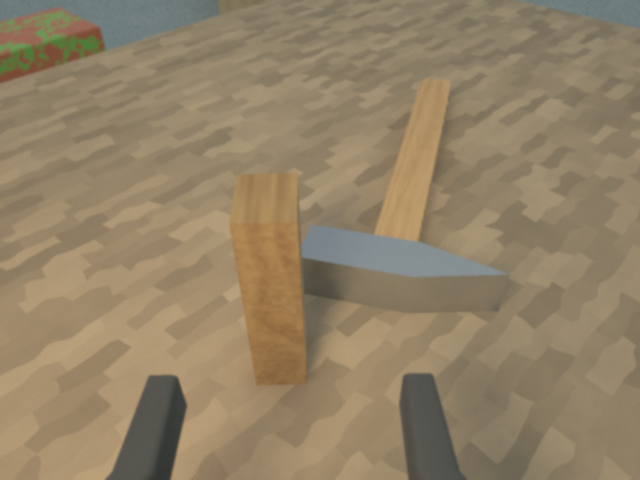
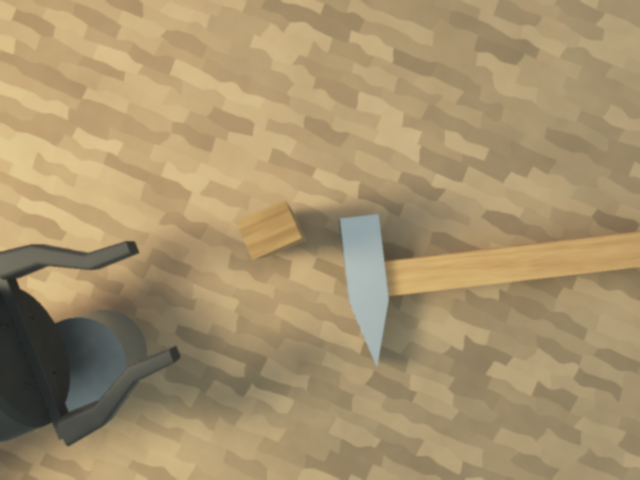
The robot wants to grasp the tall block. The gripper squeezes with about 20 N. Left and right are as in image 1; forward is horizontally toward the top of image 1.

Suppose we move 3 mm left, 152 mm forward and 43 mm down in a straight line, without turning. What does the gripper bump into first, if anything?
The steel cylinder
